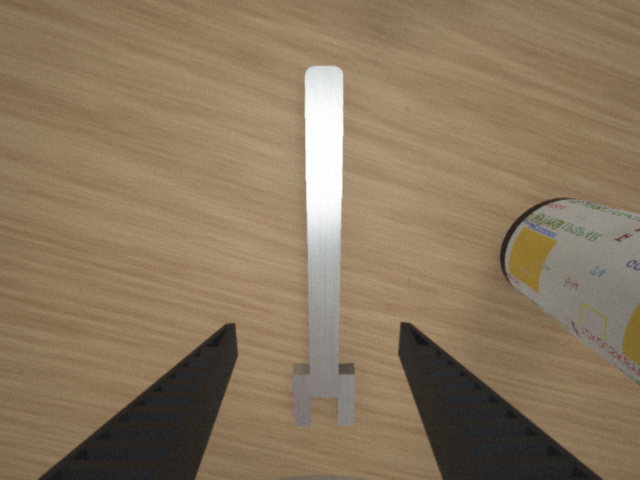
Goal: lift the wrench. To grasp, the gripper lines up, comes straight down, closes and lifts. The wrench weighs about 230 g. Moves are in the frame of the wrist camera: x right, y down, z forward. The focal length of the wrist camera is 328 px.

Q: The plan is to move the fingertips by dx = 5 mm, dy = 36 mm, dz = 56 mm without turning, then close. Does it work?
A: Yes.

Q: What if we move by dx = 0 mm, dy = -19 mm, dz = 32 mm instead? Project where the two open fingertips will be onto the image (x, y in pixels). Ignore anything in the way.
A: [253, 279] and [383, 278]
